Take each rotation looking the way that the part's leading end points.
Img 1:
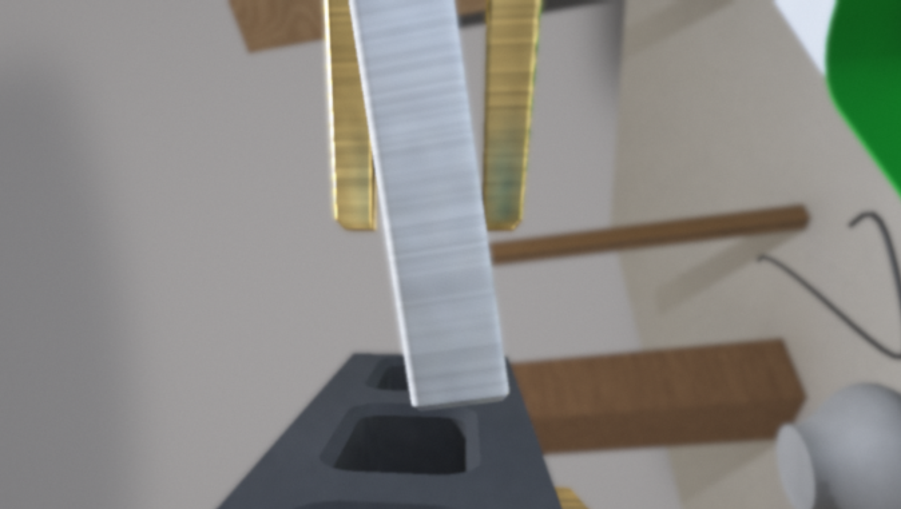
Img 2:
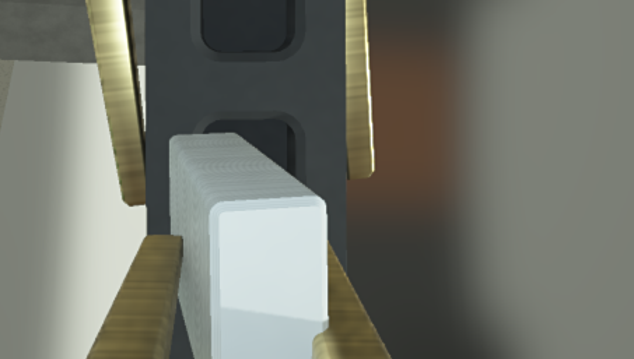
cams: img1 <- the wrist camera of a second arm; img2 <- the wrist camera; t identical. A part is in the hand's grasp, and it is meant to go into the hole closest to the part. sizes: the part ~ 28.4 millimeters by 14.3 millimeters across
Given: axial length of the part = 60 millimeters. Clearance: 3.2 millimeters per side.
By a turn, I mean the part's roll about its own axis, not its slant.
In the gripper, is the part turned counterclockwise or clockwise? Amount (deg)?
Counterclockwise, 2 deg
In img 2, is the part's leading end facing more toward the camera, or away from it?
Away
